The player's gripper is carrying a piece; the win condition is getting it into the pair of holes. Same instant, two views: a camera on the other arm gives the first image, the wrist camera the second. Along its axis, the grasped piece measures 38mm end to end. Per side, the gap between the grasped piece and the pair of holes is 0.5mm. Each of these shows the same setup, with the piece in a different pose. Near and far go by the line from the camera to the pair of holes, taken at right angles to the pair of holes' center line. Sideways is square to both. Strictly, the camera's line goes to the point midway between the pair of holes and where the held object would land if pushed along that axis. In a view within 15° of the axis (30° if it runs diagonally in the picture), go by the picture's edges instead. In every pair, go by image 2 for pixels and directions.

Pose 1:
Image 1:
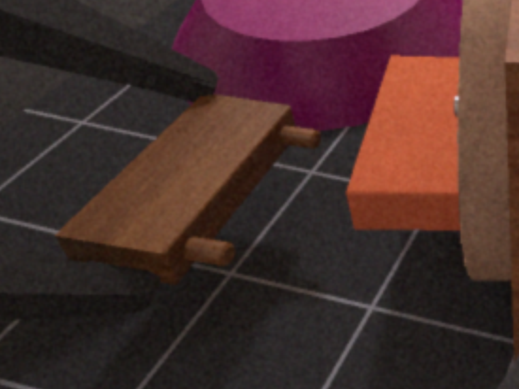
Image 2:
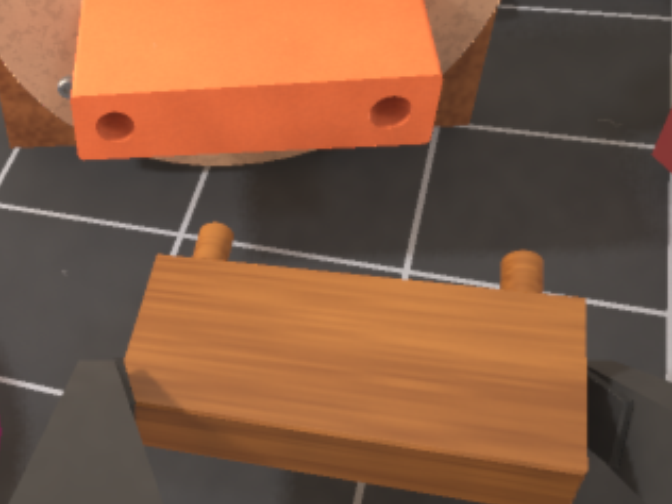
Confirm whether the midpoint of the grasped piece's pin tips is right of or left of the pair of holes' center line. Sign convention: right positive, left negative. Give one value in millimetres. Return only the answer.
15.1
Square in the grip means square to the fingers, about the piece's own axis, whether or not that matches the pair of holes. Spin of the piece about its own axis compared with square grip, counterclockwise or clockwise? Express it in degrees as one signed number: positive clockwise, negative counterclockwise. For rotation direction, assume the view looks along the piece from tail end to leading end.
-12
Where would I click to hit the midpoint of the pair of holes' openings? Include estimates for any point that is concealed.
[249, 120]

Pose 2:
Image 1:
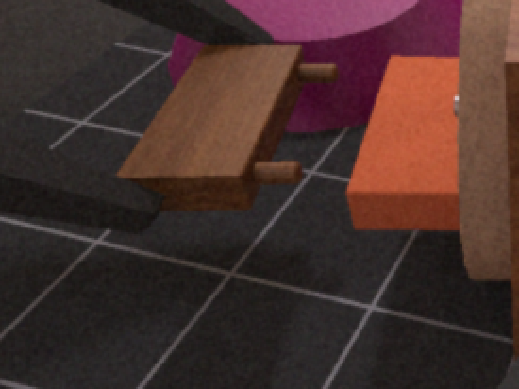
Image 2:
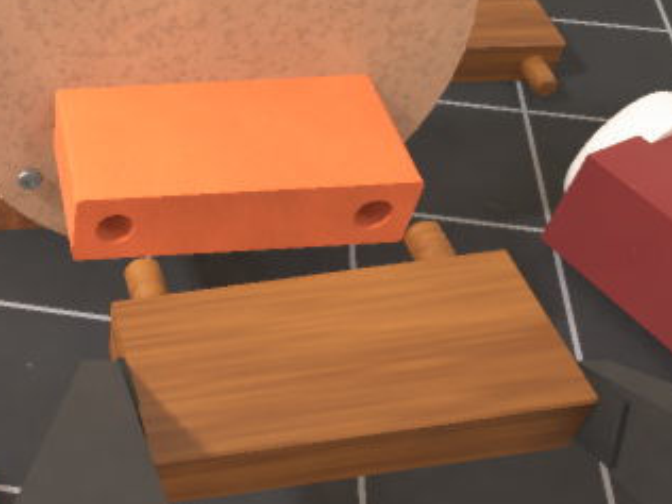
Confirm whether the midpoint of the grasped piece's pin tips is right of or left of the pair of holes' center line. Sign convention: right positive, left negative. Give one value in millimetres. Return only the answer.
4.0
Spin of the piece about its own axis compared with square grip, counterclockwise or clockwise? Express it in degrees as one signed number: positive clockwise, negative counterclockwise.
-3
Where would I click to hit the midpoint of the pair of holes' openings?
[244, 222]

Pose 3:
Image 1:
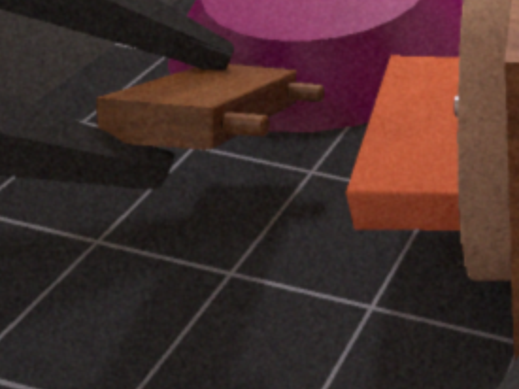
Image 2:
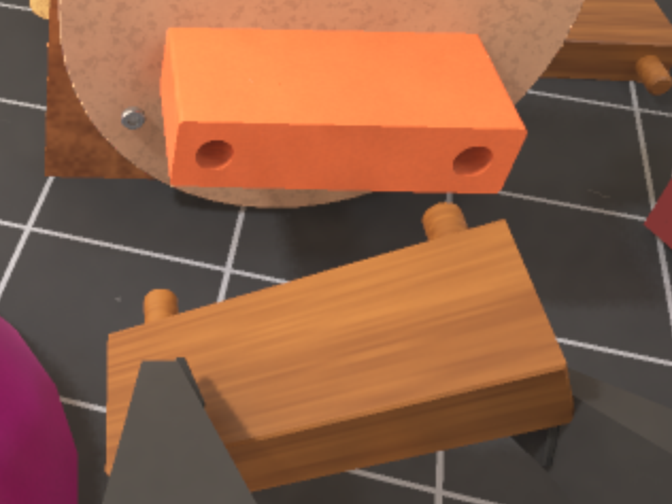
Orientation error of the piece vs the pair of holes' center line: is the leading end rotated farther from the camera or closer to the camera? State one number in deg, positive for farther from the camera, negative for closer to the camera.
4
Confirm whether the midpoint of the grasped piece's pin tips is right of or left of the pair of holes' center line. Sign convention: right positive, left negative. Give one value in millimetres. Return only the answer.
-11.3
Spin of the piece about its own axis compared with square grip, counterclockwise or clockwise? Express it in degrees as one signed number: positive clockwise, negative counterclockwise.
-27
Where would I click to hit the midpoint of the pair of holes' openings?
[343, 158]

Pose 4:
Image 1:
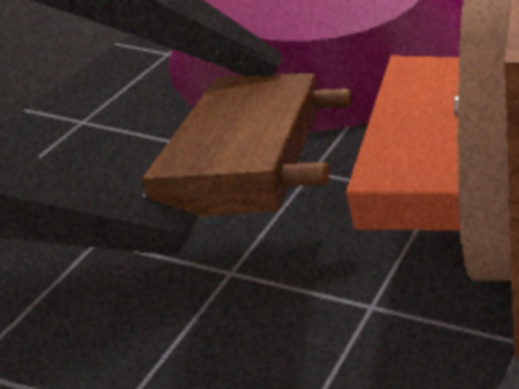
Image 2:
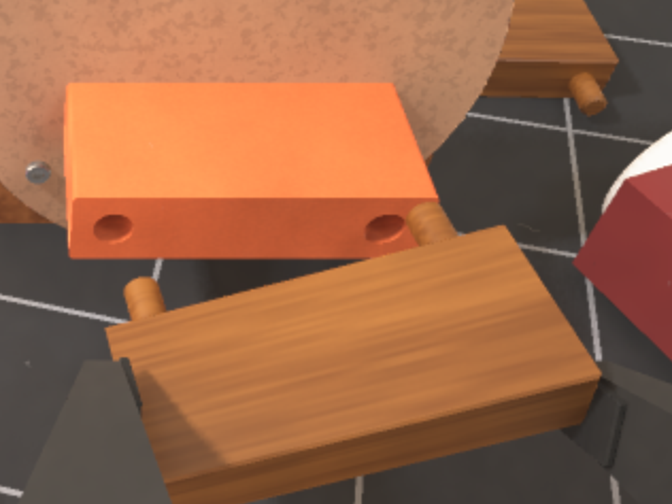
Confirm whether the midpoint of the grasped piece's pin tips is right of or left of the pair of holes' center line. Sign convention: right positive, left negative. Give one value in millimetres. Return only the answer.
3.8
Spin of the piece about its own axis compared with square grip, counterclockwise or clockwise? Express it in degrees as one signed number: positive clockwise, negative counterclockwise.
-14
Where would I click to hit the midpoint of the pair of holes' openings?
[248, 229]

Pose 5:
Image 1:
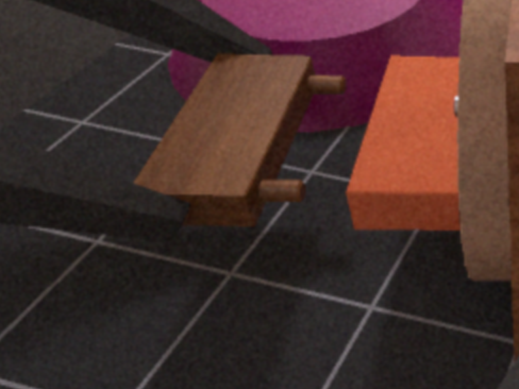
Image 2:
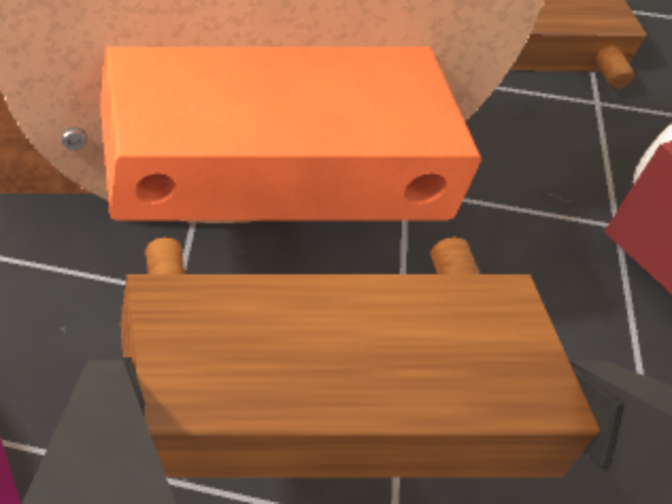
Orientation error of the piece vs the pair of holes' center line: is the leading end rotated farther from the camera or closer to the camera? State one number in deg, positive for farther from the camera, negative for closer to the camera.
0
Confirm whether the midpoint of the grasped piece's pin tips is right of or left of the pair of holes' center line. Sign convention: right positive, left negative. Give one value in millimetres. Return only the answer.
0.0
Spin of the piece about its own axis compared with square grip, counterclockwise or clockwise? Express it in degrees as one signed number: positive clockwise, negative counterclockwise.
0
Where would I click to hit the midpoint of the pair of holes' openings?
[290, 188]
